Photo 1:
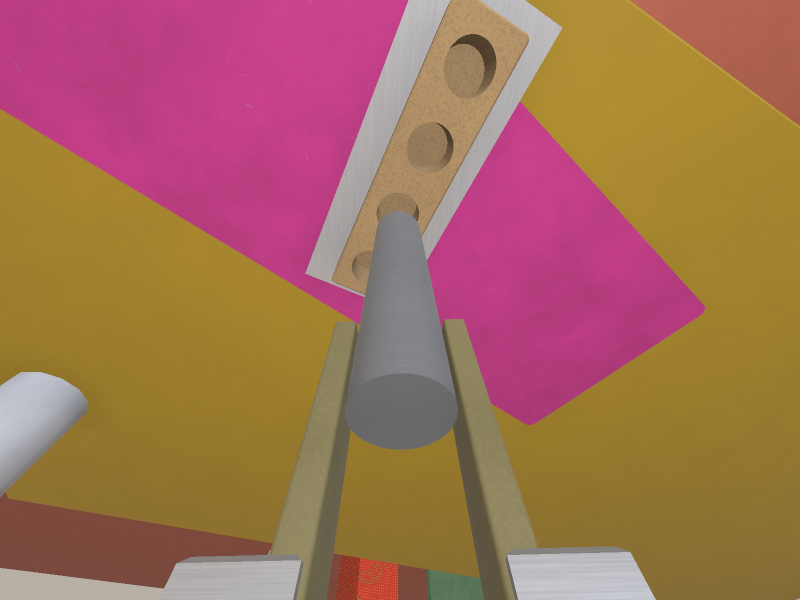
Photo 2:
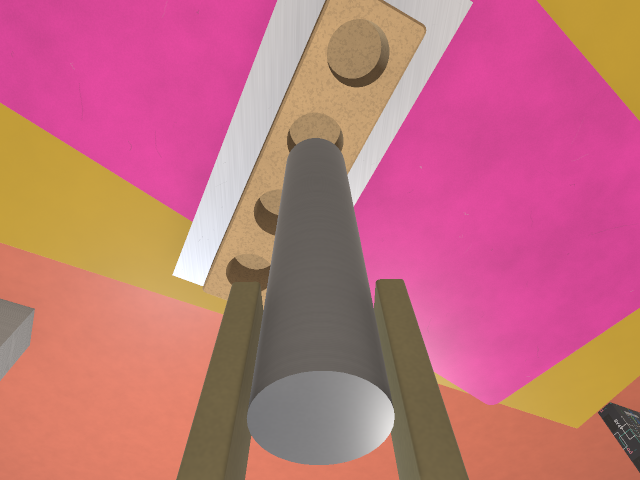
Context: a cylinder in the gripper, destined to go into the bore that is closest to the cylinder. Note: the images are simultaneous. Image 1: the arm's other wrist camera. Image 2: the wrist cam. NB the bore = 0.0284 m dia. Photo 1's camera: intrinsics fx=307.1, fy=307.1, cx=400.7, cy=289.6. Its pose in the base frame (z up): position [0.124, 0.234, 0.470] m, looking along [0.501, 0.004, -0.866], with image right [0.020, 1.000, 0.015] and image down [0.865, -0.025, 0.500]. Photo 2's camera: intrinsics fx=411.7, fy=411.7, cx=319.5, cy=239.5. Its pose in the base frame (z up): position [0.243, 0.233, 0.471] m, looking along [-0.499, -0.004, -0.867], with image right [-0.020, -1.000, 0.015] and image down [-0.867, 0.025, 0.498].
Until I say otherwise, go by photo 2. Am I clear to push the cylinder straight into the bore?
Yes. It's lined up and straight, so slide it straight in.

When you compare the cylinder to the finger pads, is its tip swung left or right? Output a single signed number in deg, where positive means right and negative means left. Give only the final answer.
0
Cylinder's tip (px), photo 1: (398, 233)
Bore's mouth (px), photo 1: (397, 214)
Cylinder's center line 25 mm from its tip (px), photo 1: (398, 249)
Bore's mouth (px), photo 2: (315, 141)
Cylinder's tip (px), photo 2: (315, 166)
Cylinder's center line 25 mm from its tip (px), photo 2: (316, 190)
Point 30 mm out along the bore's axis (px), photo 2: (315, 161)
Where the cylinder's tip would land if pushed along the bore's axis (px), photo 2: (315, 141)
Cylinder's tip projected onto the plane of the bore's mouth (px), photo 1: (397, 214)
